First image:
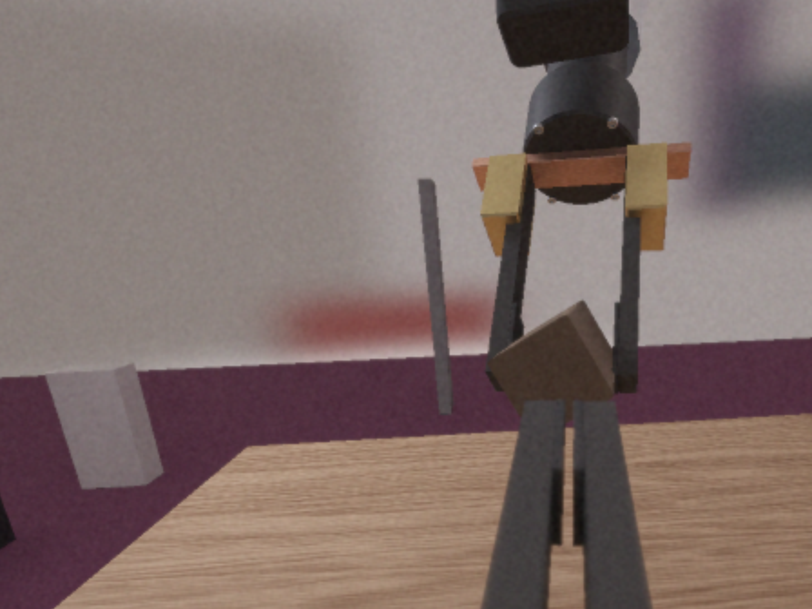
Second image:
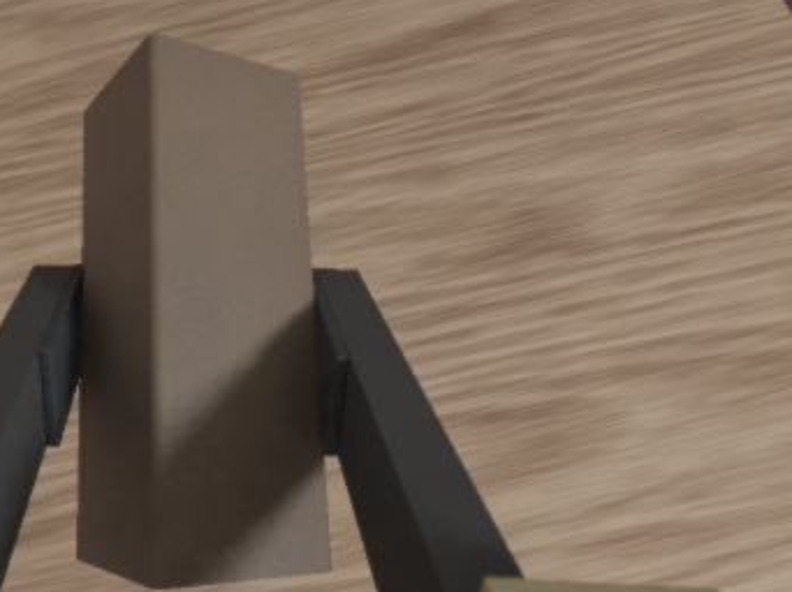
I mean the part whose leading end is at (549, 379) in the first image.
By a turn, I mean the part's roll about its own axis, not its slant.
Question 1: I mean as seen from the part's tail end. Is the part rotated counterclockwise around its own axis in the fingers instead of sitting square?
No

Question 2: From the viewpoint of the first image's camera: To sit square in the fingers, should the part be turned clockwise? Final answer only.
Yes
